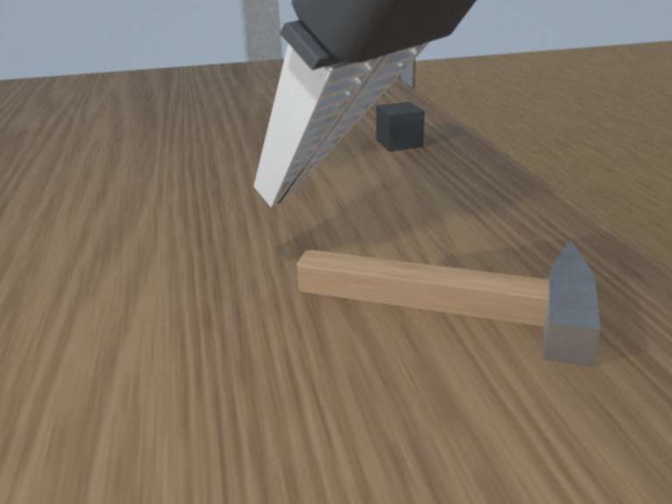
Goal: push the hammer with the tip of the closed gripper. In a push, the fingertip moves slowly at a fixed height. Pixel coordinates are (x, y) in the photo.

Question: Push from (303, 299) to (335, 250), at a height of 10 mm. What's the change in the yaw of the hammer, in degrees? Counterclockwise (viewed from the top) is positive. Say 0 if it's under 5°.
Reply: -19
